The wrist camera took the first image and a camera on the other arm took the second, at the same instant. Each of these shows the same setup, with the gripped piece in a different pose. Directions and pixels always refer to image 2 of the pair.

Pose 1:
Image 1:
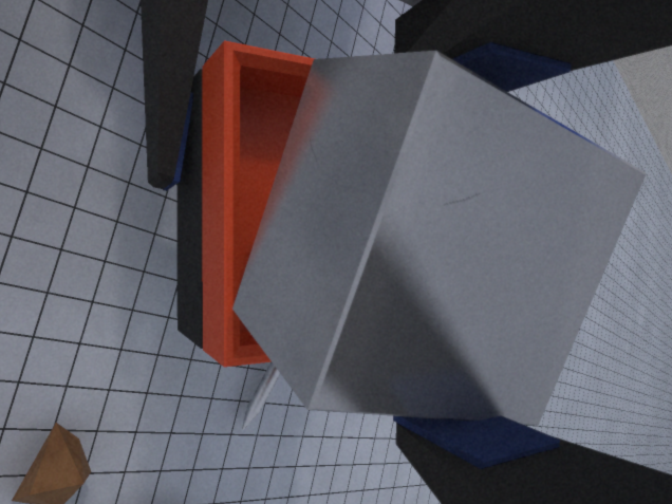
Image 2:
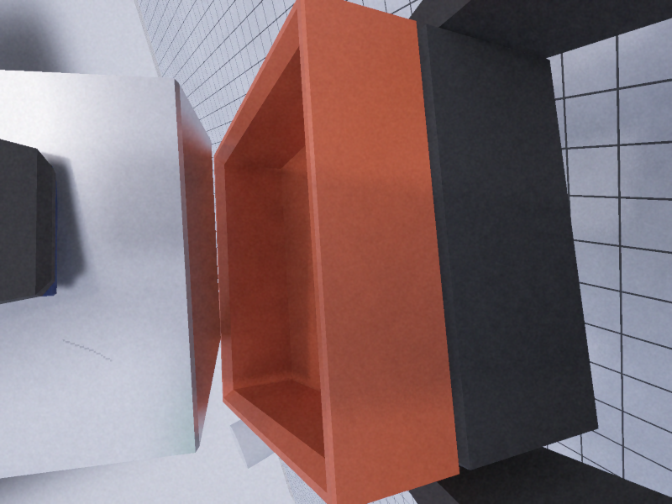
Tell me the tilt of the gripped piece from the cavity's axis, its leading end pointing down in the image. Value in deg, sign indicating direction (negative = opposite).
-1
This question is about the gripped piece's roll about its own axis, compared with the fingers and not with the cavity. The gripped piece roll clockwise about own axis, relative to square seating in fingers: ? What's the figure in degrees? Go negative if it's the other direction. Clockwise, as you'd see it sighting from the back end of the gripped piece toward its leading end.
13
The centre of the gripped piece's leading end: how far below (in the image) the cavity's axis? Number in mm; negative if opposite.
-1.6
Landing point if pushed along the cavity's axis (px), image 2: [245, 253]
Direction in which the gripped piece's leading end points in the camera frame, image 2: [0.98, -0.04, 0.21]

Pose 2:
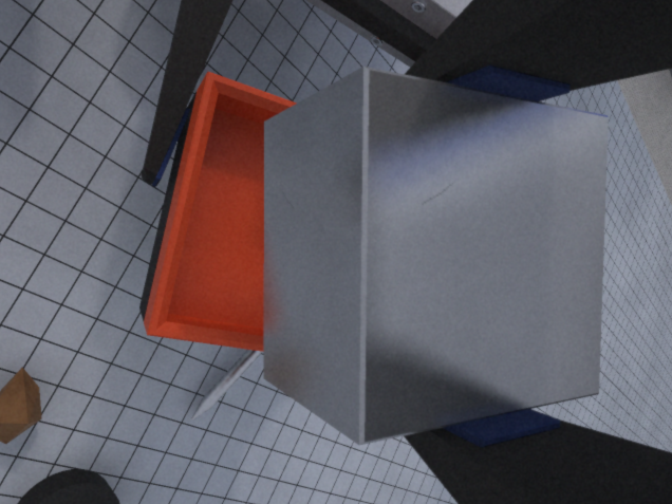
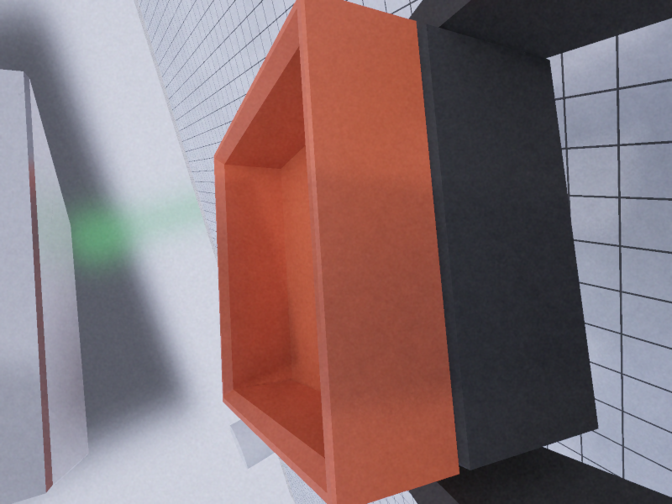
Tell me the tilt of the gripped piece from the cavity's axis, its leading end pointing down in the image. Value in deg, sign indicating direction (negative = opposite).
-5
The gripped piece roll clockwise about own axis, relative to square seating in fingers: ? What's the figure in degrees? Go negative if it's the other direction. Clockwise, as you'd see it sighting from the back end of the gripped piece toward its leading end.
0
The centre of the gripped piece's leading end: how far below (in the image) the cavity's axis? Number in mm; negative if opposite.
6.1
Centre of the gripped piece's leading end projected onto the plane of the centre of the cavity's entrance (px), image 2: [247, 293]
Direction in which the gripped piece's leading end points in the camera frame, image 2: [0.87, -0.09, 0.48]

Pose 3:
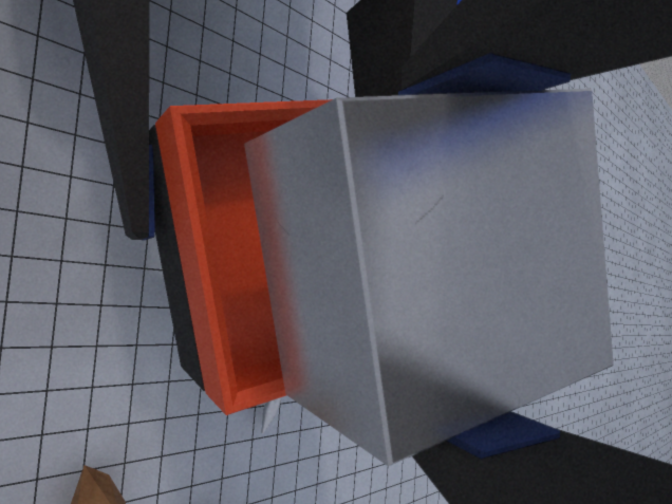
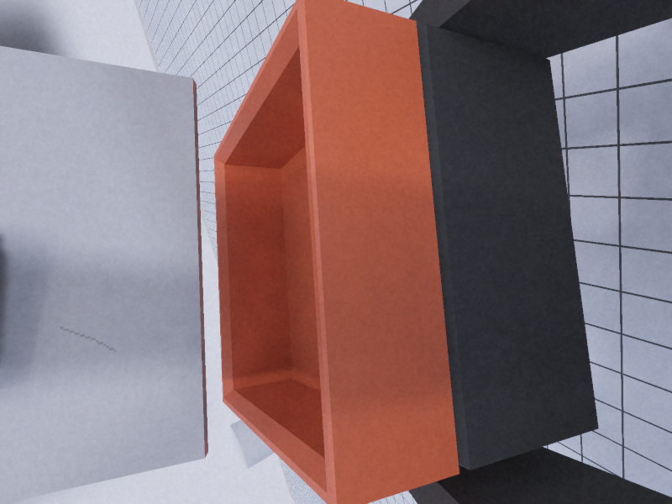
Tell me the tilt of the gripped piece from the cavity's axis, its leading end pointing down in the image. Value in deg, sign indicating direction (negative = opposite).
0
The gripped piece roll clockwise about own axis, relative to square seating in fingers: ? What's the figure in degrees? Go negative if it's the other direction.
-10
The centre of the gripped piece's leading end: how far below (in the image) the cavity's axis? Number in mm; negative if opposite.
2.0
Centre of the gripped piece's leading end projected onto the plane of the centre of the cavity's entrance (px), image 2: [246, 271]
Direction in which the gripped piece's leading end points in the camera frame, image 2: [0.90, -0.01, 0.44]

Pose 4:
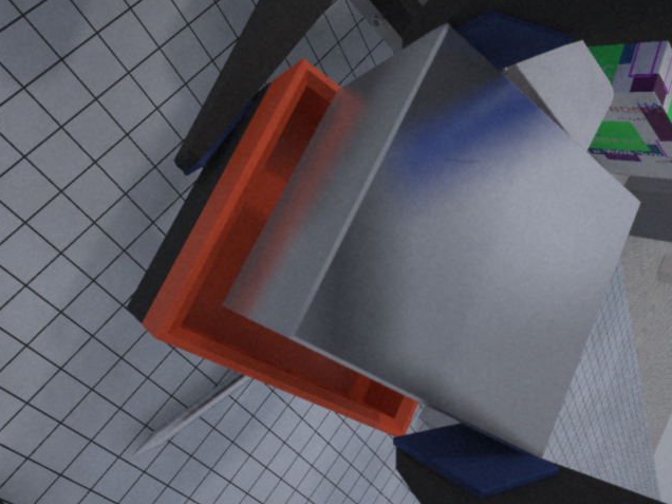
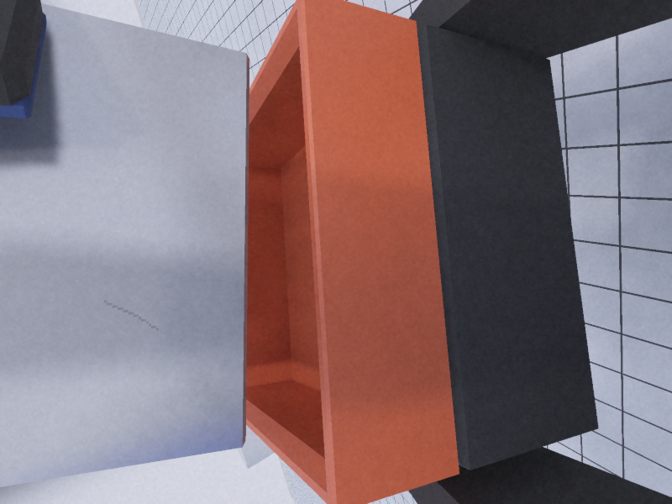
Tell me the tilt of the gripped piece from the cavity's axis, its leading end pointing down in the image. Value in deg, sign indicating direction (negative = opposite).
3
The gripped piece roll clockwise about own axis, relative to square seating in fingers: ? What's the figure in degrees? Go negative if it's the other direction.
29
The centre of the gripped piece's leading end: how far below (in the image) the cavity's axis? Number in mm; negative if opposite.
-0.6
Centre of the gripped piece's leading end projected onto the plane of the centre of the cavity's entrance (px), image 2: [252, 258]
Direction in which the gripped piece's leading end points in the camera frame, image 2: [0.90, 0.04, 0.43]
